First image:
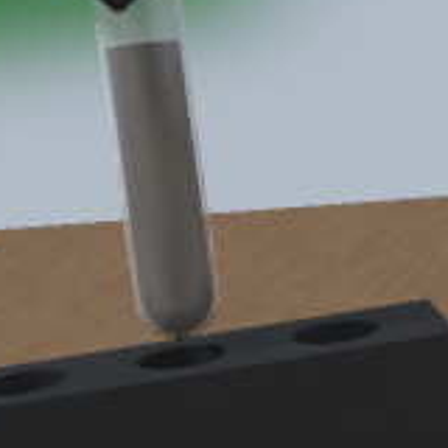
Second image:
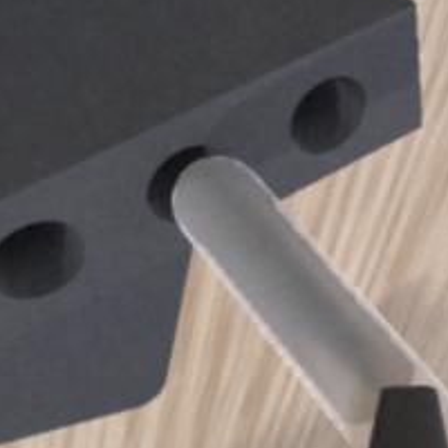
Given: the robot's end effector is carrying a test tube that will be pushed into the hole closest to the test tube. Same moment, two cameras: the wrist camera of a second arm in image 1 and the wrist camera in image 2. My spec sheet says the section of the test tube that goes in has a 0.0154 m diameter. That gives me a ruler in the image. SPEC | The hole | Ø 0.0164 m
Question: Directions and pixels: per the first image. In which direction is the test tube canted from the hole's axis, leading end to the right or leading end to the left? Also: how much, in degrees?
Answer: Left, 1.1 degrees

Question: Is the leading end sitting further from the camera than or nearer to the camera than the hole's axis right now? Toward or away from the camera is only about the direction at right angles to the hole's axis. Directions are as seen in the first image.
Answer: Further

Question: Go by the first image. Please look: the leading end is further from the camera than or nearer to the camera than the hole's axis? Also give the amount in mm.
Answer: Further, 3.7 mm

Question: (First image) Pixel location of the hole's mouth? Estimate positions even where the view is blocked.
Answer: [181, 356]

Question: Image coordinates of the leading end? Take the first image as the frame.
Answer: [182, 336]

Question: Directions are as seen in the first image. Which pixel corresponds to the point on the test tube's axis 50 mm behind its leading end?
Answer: [145, 65]

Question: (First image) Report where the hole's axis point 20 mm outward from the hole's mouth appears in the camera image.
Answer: [164, 250]

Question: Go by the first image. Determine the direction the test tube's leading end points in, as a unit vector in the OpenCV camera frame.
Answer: [0.11, 0.97, 0.23]

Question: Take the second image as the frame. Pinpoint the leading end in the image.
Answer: [198, 177]

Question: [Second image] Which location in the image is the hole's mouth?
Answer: [191, 184]

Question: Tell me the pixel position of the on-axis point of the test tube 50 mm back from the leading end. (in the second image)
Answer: [364, 375]

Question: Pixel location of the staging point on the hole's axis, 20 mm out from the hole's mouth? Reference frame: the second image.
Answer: [247, 255]

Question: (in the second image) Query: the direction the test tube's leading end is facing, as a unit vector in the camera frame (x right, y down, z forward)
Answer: [-0.59, -0.67, 0.45]

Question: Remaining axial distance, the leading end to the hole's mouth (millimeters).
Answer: 2.9 mm

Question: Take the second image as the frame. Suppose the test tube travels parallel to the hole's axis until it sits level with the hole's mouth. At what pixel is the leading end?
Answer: [190, 167]

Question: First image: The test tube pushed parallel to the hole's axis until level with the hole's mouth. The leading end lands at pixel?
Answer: [185, 351]
